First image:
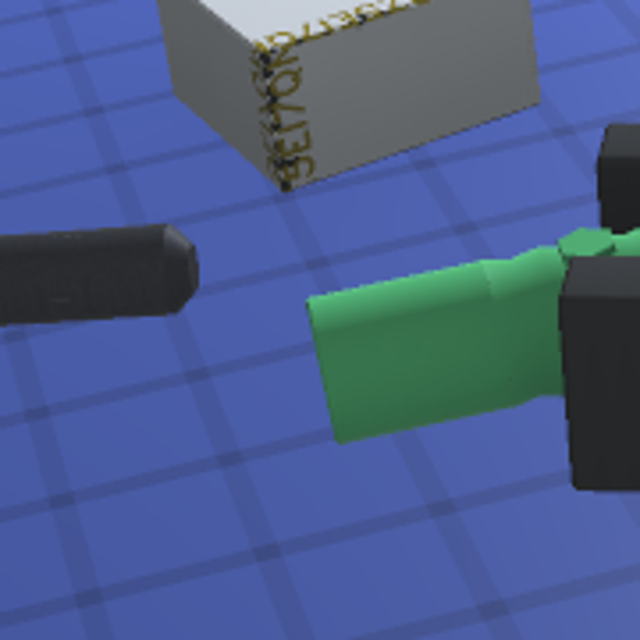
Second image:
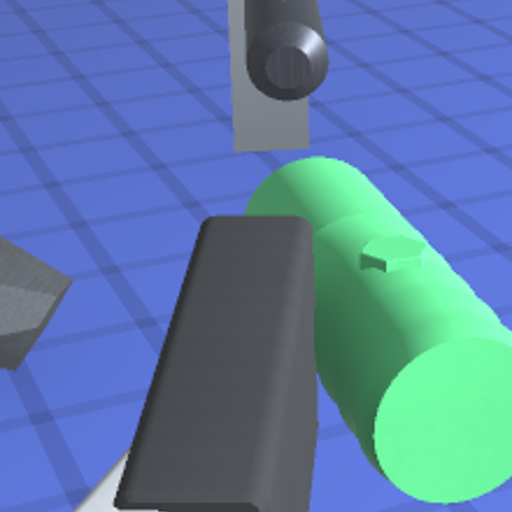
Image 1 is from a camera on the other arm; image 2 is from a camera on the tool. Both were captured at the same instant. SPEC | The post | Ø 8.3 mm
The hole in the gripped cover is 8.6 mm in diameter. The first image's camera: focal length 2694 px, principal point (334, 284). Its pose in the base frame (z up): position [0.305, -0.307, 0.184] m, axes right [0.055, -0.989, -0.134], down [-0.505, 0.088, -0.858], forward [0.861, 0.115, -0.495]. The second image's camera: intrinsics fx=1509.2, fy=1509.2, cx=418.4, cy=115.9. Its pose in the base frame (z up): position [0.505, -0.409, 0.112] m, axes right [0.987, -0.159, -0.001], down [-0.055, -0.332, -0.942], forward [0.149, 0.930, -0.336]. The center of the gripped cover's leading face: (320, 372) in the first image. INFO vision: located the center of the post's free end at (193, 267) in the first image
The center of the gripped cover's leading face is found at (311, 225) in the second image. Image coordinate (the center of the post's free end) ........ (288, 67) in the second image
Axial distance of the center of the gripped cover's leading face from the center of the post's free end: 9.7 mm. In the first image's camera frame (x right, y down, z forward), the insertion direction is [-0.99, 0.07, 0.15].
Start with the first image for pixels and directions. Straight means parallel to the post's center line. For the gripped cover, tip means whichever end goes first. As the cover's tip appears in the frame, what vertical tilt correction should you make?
Tip tilted up
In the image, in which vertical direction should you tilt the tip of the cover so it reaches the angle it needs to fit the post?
Up
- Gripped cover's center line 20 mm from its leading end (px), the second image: (372, 305)
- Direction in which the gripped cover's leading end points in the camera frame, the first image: [-0.98, 0.21, -0.01]
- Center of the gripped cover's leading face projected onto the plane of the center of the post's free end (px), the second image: (306, 187)
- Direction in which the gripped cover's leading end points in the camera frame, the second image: [-0.32, -0.27, 0.91]
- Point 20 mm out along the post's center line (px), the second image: (296, 137)
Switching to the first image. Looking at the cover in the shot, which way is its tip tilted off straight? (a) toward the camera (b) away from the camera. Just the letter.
a
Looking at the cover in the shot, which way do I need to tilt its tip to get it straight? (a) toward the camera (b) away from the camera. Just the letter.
b
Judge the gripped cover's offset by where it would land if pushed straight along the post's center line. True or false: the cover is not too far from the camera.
False
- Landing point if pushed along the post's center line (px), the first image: (218, 378)
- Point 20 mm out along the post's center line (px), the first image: (413, 252)
